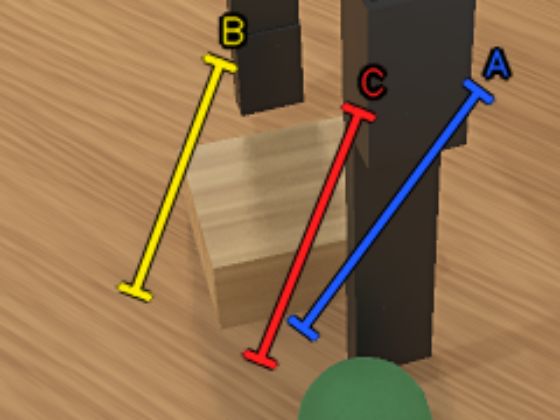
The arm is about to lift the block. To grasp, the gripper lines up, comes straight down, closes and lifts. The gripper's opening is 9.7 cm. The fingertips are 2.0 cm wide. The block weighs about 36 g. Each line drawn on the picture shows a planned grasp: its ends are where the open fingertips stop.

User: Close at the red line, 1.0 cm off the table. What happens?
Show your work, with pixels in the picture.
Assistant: Open fingertips: (260, 359) and (358, 112)
Way in: clear.
The fingers overlap it by 1.4 cm from their tips.
Width at the pads: 6.2 cm
Once gripped, the pads press on it about 10° from head-on.
Weight: about 36 g
Center of mass: (293, 217), 0.7 cm horizontally from the middle of where it's gripped
The pads can hold that.
Answer: It's held firmly, and lifts cleanly.
